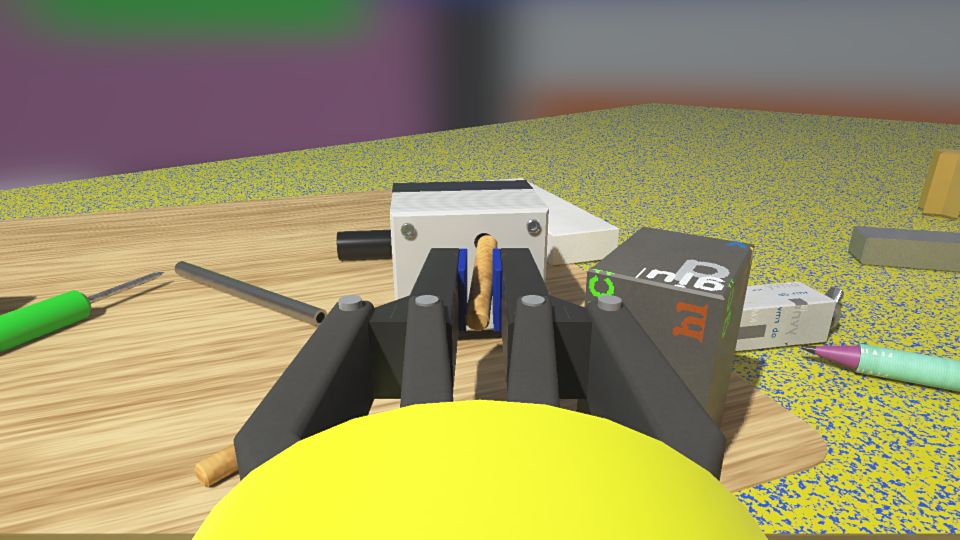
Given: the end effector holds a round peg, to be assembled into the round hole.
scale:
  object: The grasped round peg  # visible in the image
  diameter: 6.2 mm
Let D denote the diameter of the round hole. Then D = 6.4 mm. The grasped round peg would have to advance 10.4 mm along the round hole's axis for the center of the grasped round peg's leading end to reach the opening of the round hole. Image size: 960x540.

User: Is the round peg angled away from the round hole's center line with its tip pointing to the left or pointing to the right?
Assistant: Right

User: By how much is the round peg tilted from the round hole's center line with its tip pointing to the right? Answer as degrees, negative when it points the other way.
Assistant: 13

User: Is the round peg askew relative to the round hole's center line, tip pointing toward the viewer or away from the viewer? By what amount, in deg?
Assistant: 6 degrees toward

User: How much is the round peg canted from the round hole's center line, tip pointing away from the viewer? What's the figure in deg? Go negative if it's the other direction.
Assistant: -6

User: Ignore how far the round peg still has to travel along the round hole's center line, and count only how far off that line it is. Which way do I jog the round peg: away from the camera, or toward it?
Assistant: away

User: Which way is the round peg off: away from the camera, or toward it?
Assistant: toward
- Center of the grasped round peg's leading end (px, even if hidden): (487, 243)
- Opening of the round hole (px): (483, 242)
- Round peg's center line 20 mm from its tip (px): (483, 277)
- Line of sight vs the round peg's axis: 29 degrees
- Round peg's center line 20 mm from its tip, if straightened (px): (496, 266)
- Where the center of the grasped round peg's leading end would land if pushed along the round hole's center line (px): (483, 233)
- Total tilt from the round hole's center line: 14 degrees
